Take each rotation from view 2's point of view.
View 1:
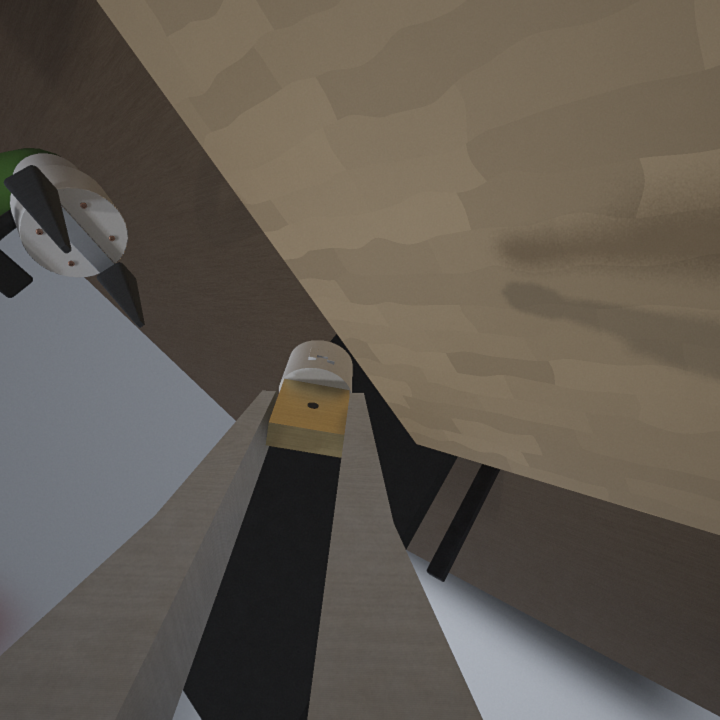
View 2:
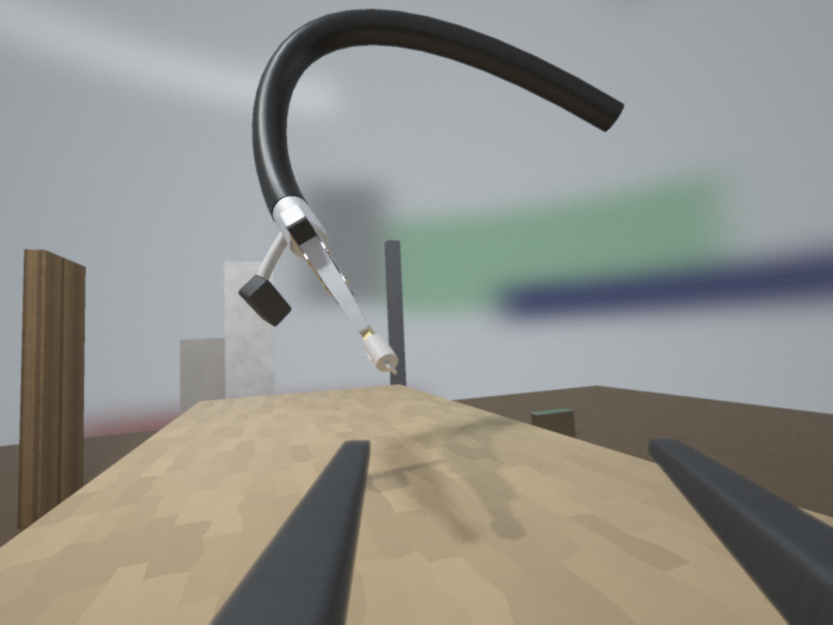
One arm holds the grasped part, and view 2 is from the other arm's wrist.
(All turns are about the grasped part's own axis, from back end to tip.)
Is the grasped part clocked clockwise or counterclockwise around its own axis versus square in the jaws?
counterclockwise

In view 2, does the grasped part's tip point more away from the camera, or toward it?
toward

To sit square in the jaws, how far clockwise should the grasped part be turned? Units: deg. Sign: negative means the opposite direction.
11
